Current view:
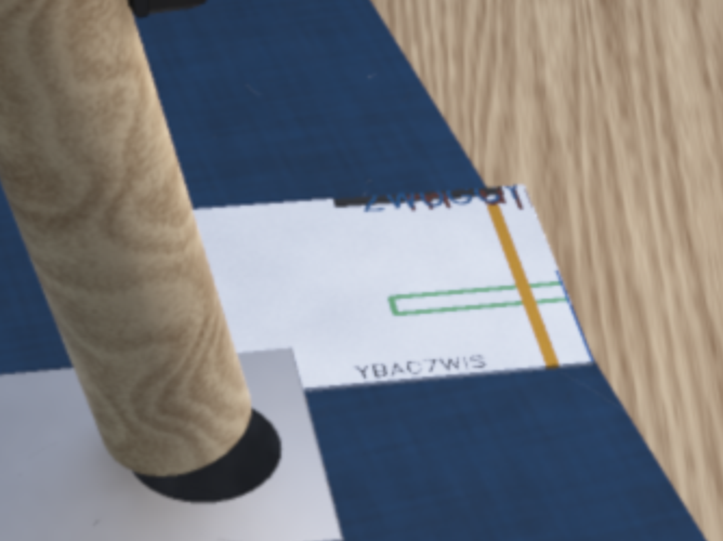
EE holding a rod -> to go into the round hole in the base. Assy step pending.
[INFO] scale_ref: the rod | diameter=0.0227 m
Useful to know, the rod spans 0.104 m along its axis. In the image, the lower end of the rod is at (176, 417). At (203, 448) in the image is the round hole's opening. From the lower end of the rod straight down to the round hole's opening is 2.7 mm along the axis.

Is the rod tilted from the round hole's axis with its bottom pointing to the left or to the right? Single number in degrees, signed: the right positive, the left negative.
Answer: +12
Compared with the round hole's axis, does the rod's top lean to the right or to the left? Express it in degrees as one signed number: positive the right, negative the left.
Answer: -12
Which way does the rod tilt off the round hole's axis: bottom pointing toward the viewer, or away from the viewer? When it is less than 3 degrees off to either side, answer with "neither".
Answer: Away
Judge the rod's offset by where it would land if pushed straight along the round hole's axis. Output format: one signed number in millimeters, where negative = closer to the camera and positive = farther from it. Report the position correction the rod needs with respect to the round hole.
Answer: -4.0
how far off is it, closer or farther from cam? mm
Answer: farther, 4.0 mm
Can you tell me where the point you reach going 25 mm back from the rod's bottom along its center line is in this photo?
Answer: (134, 298)
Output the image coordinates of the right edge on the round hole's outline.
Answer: (281, 447)
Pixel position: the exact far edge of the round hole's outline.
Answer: (202, 396)
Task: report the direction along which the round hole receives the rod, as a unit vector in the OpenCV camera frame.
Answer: [-0.06, 0.72, 0.69]
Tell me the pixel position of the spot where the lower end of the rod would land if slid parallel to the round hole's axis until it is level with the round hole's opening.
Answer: (176, 430)
